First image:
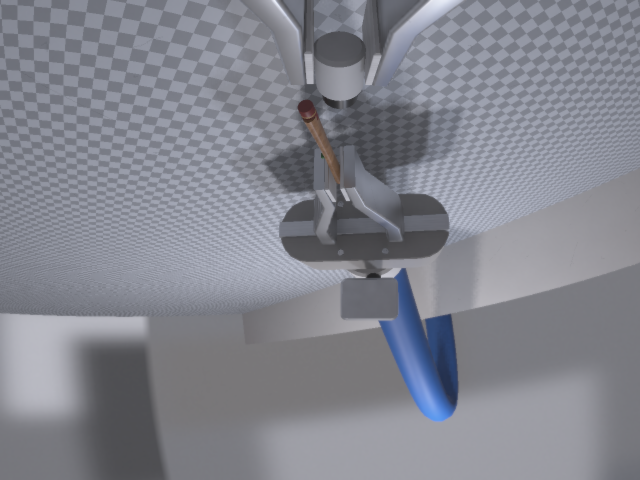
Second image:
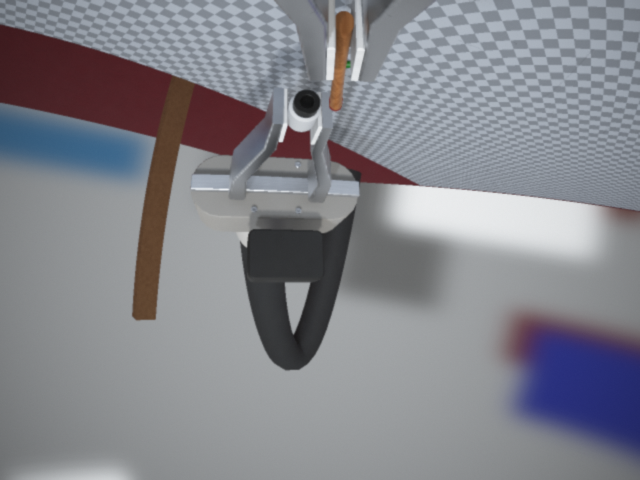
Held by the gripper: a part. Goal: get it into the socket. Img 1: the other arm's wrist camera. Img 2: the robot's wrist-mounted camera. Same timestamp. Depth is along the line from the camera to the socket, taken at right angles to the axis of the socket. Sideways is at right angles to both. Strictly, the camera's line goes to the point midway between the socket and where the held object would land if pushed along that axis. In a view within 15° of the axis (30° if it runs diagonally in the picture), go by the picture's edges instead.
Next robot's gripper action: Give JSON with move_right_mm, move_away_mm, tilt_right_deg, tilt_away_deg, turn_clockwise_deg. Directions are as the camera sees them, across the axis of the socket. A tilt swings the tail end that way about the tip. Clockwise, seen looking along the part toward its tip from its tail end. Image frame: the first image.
{"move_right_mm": 12.1, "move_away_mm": 1.2, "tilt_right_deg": -10, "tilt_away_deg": 0, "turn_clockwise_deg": 0}
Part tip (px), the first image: (305, 105)
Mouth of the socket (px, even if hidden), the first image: (340, 95)
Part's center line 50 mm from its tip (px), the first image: (334, 165)
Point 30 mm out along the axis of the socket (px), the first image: (340, 138)
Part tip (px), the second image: (335, 105)
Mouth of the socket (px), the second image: (307, 101)
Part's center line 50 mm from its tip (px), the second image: (341, 46)
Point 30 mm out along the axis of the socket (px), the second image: (319, 71)
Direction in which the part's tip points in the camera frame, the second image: [0.00, -0.01, 1.00]
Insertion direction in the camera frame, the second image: [-0.17, -0.02, 0.98]
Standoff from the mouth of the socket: 2.7 mm
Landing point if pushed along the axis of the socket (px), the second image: (334, 107)
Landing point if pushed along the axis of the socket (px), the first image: (304, 101)
